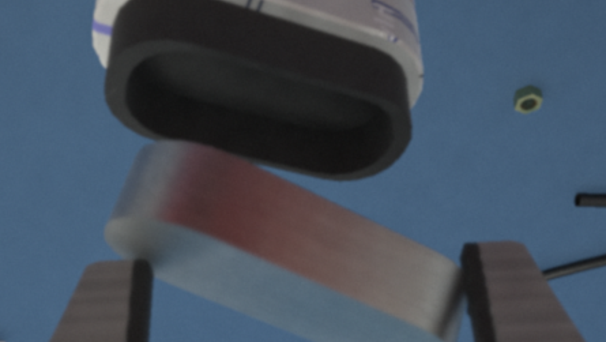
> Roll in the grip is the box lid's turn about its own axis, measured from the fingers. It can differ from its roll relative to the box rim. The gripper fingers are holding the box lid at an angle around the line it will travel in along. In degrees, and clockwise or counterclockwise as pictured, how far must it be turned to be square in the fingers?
23 degrees, counterclockwise
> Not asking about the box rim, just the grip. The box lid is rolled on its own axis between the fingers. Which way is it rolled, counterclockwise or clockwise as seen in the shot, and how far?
Clockwise, 23°
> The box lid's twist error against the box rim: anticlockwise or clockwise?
The twist error is clockwise.
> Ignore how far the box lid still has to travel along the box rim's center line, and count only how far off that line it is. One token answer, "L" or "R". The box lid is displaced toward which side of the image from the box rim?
R
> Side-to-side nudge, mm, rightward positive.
-6.6 mm
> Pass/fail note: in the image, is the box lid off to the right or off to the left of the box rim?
Off to the right
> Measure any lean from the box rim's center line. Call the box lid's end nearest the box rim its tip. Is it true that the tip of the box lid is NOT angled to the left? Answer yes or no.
yes
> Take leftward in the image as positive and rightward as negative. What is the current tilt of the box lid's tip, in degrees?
-18°
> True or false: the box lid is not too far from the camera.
False
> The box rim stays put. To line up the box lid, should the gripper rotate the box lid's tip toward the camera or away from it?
Rotate the tip 8° away from the camera.
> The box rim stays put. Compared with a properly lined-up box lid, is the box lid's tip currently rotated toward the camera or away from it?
The tip is rotated 8° toward the camera.
